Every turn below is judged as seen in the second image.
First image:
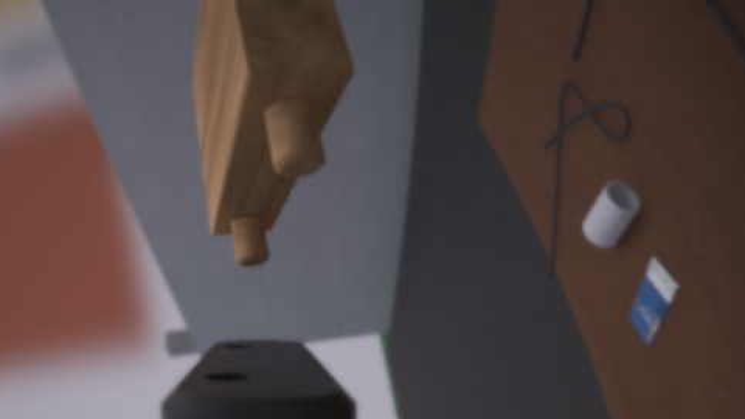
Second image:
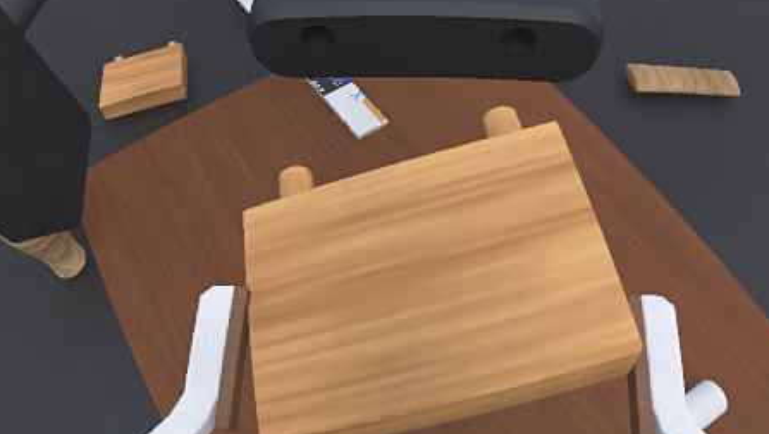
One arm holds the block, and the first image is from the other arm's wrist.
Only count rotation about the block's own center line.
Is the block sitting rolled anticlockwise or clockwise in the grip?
Anticlockwise
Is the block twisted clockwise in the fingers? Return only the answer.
No
